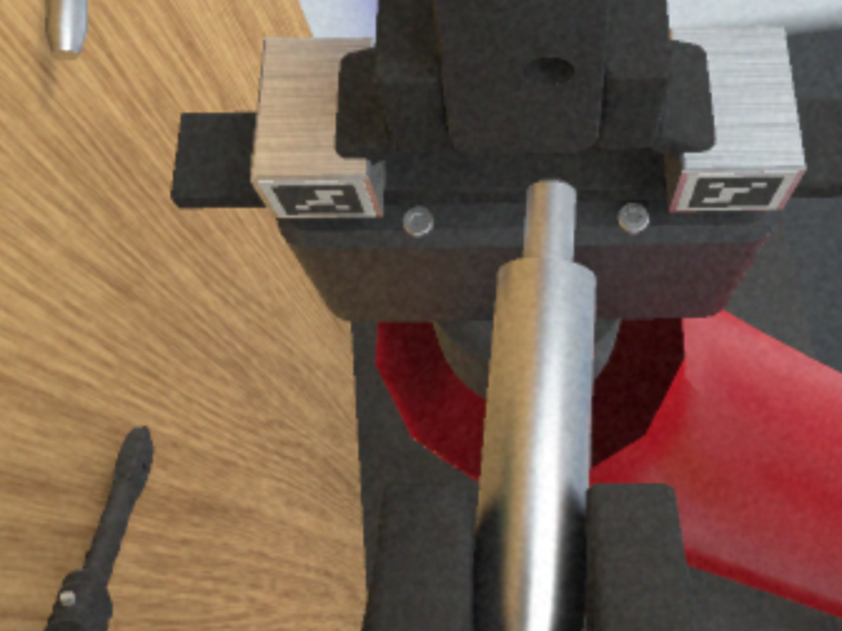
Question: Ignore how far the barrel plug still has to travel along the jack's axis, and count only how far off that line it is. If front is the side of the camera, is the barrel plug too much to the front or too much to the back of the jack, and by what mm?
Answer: Too much to the back, 3.9 mm.
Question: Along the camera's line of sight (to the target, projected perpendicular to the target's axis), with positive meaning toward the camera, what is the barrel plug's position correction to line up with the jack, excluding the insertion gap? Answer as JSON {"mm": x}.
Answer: {"mm": 3.9}
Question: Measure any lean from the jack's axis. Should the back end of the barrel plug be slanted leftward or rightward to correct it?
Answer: It should be slanted rightward.
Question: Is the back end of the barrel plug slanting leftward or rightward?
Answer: It slants leftward.
